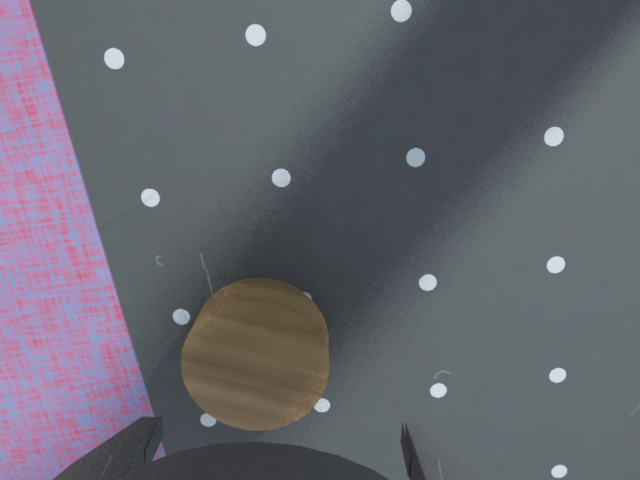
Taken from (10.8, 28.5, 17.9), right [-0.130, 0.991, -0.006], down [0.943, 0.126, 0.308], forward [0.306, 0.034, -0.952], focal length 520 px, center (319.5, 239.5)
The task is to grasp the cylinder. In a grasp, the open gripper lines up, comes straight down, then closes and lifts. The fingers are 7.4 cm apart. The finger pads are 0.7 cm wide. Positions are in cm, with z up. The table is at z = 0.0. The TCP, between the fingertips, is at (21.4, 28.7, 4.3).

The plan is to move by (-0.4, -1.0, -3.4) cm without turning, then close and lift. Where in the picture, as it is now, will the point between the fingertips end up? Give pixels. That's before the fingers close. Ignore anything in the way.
(263, 357)

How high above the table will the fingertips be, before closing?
1.0 cm

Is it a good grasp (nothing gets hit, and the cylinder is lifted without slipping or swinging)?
Yes
